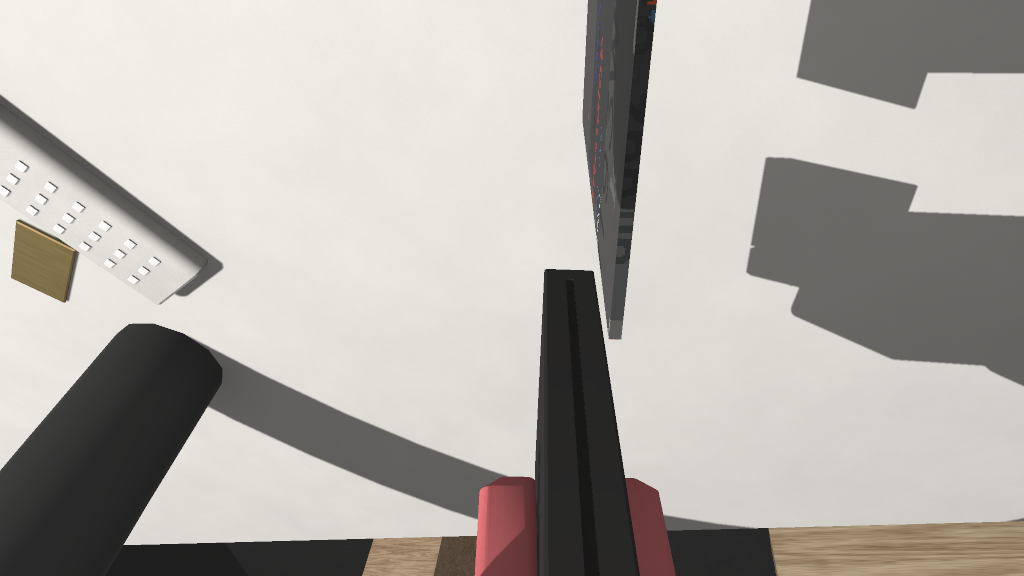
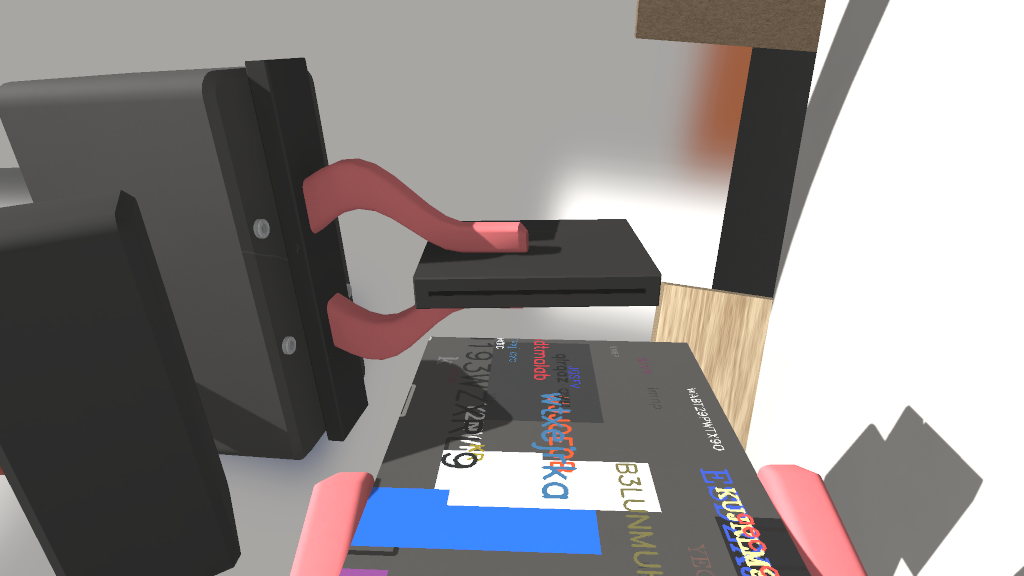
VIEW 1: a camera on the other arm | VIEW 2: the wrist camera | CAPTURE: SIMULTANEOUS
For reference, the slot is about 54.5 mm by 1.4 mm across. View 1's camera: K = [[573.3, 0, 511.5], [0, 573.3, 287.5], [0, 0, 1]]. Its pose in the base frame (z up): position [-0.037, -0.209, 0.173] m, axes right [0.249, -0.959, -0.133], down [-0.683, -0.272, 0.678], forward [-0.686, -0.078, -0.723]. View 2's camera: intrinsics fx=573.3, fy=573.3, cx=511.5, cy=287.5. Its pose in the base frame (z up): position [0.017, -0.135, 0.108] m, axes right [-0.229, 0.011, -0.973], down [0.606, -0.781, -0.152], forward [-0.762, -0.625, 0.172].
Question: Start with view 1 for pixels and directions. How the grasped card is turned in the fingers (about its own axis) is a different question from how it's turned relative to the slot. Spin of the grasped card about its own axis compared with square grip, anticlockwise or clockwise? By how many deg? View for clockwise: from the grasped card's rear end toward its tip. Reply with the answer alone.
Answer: clockwise, 1 degree

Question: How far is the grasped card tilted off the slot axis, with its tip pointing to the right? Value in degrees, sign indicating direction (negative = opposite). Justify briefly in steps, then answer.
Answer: Tip at (594, 192)
10 mm back along its center line: (600, 100)
If it were straight, that would be at (603, 99)
The difference has a component of 2.5 px to the left
At about 9.86 px/mm, that's 2.5 / 9.86 = 0.3 mm
Its rear end leans asin(0.3 / 10) = 2° that way, so its tip points to the right
Answer: +2

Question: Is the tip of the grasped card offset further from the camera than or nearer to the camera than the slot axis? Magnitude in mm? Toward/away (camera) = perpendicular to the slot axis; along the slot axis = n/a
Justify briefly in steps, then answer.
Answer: View 1: tip at (594, 192), slot at (577, 382)
View 2: tip at (557, 341), slot at (537, 292)
Let g be the gap along the axis, d the offset away from view 1's camera, and s the offset to the right in view 1
s ≈ -0.1 mm
In view 1 it looks 21.1 mm out along the axis: 0.77 g + 0.63 d = 21.1
In view 2 it looks 3.1 mm across the axis (right is positive): 0.98 d - 0.21 s = 3.1
Solving: g = 24.8 mm, d = 3.1 mm
Answer: further, 3.1 mm

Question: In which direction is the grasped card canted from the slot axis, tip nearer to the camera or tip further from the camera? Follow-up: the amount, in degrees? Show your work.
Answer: If it were straight, the grasped card would be seen about 70° from end-on
It's seen about 67° from end-on
Its rear end leans 70 - 67 = 3° nearer to the camera, so its tip points further from the camera
Answer: further, 3 degrees

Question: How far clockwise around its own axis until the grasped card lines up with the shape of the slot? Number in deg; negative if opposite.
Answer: -1

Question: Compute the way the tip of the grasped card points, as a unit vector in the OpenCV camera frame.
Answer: [0.02, 0.84, 0.54]

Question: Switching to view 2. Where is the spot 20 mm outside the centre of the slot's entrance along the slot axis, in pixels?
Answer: (541, 329)

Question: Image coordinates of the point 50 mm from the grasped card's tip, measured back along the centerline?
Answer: (570, 517)

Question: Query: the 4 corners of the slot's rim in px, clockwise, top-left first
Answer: (431, 291), (642, 288), (642, 293), (432, 296)

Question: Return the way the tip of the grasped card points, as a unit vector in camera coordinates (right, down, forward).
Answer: [0.04, -0.37, 0.93]

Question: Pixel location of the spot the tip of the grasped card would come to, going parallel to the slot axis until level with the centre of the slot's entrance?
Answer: (549, 293)

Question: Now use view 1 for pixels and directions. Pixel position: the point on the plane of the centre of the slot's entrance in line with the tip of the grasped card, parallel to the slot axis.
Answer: (578, 367)
